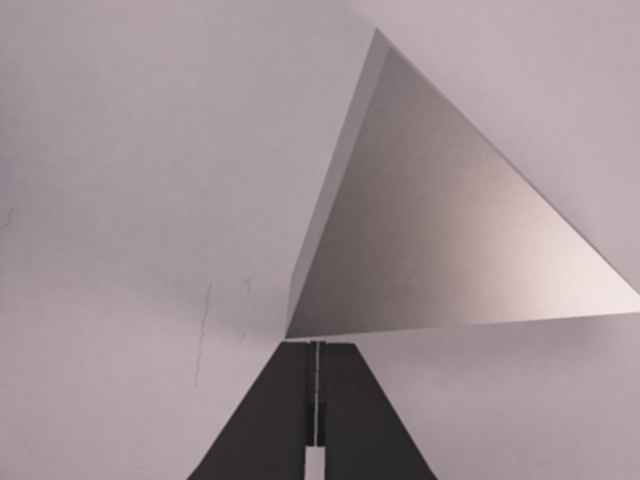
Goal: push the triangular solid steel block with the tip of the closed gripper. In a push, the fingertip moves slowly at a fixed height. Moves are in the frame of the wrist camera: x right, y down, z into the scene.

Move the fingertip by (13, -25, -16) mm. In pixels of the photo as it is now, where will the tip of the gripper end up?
(391, 245)

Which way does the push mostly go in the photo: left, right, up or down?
up

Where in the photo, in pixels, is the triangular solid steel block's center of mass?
(432, 223)

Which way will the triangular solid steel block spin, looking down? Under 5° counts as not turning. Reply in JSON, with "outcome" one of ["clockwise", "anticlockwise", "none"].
{"outcome": "clockwise"}

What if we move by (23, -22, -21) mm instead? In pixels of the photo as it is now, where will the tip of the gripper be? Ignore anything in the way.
(453, 265)

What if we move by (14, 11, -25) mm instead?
(403, 473)
